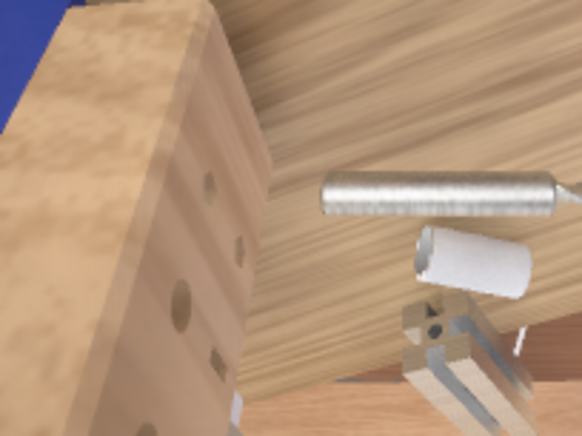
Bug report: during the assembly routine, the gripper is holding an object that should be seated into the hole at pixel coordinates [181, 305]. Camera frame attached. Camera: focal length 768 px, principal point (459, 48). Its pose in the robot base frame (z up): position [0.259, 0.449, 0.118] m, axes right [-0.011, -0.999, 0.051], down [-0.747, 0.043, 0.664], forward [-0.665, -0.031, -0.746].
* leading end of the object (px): (322, 193)
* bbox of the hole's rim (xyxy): [171, 278, 191, 333]
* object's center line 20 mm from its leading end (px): (444, 193)
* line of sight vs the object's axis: 81 deg
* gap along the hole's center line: 18.5 mm
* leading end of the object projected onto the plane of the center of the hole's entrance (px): (211, 204)
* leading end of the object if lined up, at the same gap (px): (308, 294)
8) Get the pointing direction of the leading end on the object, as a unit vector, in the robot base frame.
[0.03, 1.00, -0.04]
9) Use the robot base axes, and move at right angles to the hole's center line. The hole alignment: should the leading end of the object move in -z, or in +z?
+z
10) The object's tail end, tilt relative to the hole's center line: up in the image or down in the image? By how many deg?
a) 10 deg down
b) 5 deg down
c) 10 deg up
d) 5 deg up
b
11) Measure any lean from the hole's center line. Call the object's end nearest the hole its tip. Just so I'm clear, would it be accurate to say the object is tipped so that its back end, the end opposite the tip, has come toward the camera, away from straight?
No
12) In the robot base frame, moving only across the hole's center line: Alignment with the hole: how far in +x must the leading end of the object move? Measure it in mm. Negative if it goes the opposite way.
2.1
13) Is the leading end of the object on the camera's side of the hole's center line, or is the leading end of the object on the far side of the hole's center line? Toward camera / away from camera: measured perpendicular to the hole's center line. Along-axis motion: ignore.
far side
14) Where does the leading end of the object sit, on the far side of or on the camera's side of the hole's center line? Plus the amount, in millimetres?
13.0 mm to the far side
